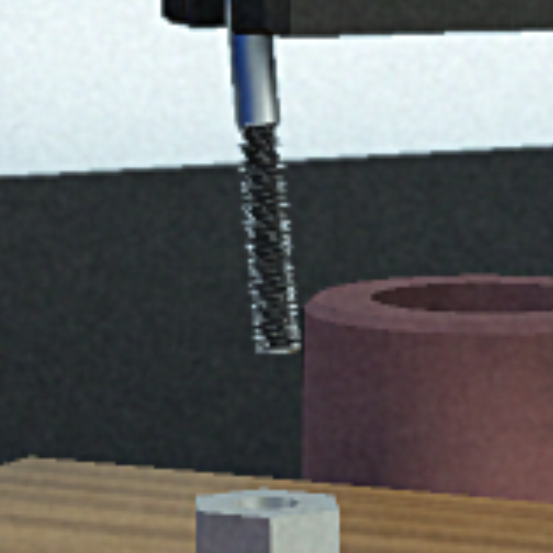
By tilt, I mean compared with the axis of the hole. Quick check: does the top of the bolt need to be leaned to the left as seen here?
No.
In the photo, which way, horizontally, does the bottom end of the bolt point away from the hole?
Right
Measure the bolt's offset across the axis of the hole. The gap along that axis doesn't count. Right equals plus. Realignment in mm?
-0.8 mm
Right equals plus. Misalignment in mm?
0.8 mm
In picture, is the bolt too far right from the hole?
Yes
